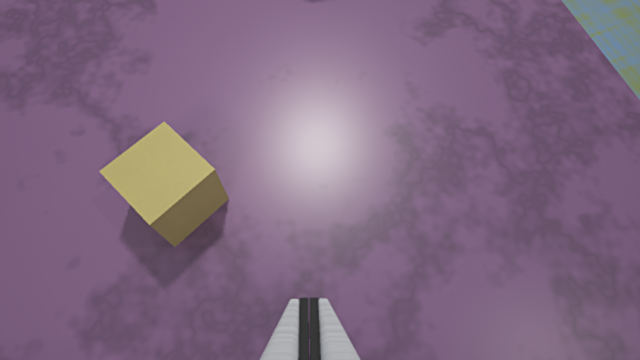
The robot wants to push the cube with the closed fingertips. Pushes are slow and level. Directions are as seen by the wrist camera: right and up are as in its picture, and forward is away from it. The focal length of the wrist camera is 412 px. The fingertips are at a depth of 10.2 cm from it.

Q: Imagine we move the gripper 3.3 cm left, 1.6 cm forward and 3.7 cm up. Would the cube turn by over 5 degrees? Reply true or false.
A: true
